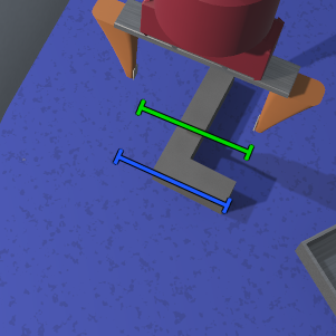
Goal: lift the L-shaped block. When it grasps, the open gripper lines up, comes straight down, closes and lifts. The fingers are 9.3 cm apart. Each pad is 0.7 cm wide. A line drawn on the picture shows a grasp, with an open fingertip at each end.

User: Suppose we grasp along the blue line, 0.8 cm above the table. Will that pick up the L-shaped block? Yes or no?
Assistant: No
